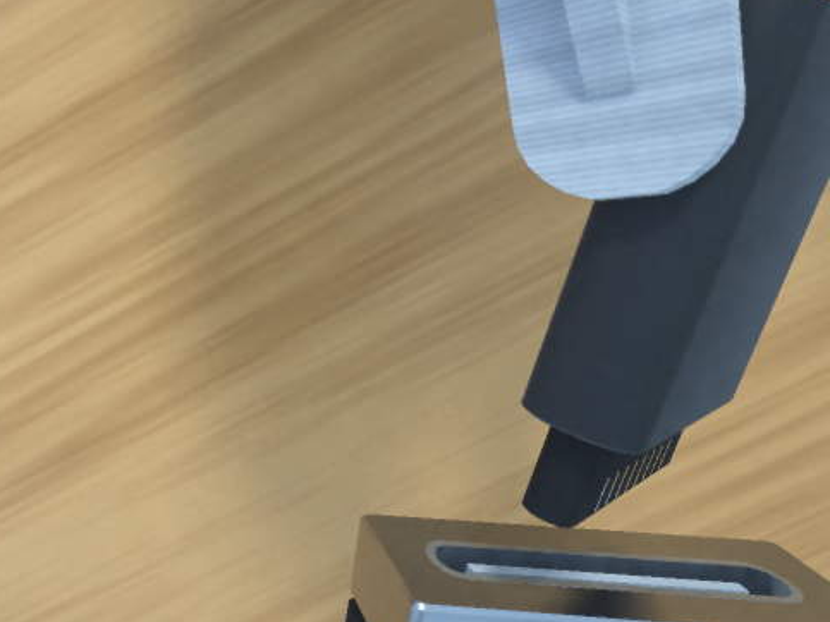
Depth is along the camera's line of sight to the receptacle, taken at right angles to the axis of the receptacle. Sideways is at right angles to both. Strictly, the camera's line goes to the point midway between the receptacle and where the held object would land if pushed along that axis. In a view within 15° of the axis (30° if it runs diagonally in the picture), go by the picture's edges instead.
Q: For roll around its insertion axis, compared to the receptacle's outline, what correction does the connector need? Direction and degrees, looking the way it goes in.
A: Clockwise 40.7°
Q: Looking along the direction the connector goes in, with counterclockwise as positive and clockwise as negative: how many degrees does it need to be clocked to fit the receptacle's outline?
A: -40.7°
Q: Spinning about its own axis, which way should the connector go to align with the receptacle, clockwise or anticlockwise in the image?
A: It should go clockwise.
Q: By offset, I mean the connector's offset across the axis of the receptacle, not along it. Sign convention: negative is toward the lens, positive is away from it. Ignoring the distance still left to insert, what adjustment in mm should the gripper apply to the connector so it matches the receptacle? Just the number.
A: -1
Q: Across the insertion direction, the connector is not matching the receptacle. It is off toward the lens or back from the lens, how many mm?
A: Back from the lens, 1 mm.
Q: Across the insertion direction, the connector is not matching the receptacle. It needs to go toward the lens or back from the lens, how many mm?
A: Toward the lens, 1 mm.
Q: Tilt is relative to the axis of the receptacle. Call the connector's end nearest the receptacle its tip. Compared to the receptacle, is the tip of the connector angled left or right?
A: Left.
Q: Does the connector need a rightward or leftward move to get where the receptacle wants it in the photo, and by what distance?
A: Rightward, 2 mm
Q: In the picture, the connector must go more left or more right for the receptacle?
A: More right
